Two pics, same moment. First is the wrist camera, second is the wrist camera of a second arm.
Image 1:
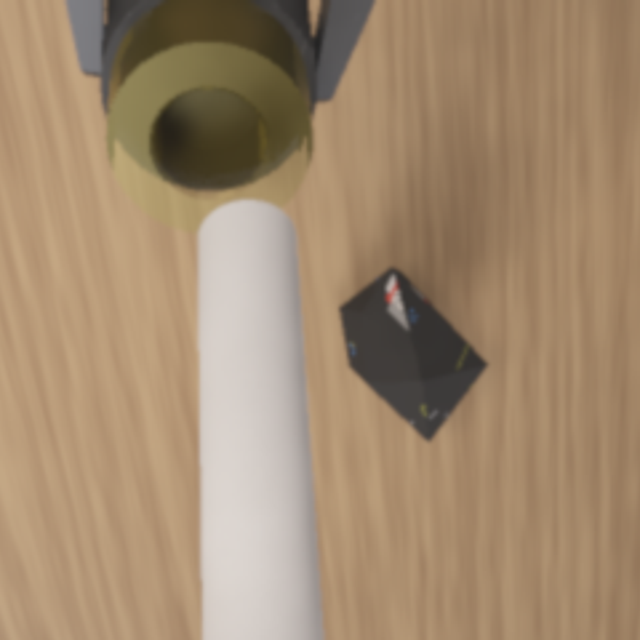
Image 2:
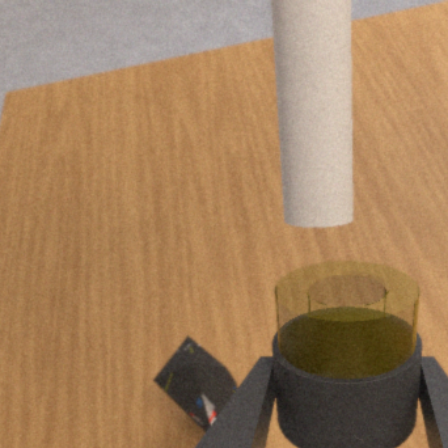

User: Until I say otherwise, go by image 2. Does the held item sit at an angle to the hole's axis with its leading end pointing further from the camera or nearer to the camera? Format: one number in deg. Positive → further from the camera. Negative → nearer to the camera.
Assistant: -6
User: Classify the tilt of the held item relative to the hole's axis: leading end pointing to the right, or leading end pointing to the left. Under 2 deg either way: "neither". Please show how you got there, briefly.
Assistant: Leading end at (318, 219)
30 mm back along its center line: (313, 67)
If it were straight, that would be at (314, 67)
The difference has a component of 2.0 px to the left
At about 5.17 px/mm, that's 2.0 / 5.17 = 0.4 mm
Its back end leans asin(0.4 / 30) = 1° that way, so its leading end points to the right
Answer: neither
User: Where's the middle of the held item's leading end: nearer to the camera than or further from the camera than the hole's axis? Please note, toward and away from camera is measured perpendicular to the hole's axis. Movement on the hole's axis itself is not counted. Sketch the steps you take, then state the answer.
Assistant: Image 2: leading end at (318, 219), hole at (347, 287)
Image 1: leading end at (247, 240), hole at (210, 146)
Let g be the gap along the axis, d the offset away from image 2's camera, and s the offset to the right in image 2
s ≈ -6.0 mm
In image 2 it looks 14.6 mm out along the axis: 0.91 g + 0.42 d + 0.01 s = 14.6
In image 1 it looks 12.9 mm out along the axis: 0.55 g + 0.83 d - 0.07 s = 12.9
Solving: g = 13.2 mm, d = 6.3 mm
Answer: Further
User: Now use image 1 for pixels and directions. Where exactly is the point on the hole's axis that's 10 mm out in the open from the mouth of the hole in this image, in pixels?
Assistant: (210, 186)
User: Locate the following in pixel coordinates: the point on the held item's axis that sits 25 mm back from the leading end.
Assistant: (252, 369)
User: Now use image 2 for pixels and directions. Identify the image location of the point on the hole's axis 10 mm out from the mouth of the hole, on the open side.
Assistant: (347, 244)
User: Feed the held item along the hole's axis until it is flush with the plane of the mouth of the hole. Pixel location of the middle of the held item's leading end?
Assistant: (320, 276)
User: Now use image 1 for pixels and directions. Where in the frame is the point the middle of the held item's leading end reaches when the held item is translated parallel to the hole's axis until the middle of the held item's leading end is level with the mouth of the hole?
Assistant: (245, 185)
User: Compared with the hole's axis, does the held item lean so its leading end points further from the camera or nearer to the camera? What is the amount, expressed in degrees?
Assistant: 6 deg nearer
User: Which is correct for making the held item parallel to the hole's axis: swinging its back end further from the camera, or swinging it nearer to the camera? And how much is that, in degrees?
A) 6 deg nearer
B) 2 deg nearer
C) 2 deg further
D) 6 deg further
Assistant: A
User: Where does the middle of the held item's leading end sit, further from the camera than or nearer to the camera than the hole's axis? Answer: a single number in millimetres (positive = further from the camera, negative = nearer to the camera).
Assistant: 6.9
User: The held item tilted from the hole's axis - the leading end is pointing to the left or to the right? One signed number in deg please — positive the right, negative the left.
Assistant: 0
